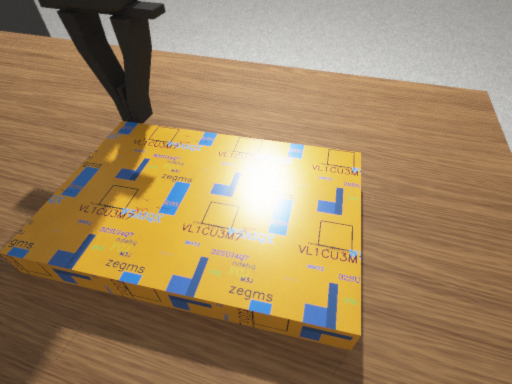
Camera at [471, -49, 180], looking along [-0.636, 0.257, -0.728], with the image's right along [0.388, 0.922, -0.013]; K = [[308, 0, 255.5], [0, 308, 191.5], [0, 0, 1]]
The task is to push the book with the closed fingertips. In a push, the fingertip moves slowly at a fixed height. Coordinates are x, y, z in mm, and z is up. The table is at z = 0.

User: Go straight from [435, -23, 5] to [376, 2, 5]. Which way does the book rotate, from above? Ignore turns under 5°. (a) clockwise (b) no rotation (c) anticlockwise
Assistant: c
